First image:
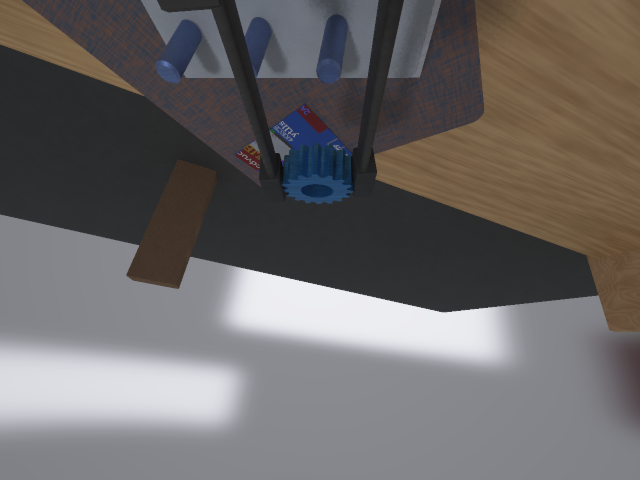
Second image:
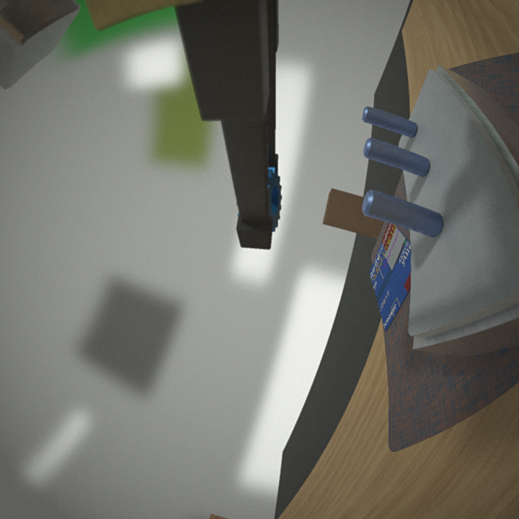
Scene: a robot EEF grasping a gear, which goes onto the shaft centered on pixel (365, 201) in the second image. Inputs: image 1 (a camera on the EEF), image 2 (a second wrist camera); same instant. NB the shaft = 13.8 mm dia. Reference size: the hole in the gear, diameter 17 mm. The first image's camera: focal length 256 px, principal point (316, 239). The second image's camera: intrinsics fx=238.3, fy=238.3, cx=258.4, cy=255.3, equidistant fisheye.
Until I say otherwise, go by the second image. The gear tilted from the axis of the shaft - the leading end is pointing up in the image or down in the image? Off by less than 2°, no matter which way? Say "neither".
Up

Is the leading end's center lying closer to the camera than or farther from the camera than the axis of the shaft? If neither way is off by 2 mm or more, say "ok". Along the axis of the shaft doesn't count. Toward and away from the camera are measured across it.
Farther

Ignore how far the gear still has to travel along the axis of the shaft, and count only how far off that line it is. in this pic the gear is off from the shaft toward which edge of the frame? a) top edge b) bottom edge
b

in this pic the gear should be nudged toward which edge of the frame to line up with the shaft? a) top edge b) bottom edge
a

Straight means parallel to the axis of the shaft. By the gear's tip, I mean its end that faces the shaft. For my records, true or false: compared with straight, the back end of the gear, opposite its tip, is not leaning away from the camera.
False

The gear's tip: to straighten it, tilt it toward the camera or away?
Away, by 6°.
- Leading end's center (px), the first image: (318, 163)
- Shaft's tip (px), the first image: (328, 73)
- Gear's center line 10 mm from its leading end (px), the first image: (317, 180)
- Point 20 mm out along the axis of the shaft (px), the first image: (323, 99)
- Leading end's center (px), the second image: (275, 200)
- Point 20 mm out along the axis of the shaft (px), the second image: (327, 191)
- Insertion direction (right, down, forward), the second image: [0.96, 0.25, -0.15]
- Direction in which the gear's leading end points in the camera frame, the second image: [0.95, 0.09, -0.29]
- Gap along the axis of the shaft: 4.7 cm
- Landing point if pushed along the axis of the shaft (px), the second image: (355, 220)
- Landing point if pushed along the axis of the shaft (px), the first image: (328, 102)

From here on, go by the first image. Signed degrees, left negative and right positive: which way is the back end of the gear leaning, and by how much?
+6°

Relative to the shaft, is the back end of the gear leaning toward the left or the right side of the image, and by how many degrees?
Toward the right side, 6 degrees
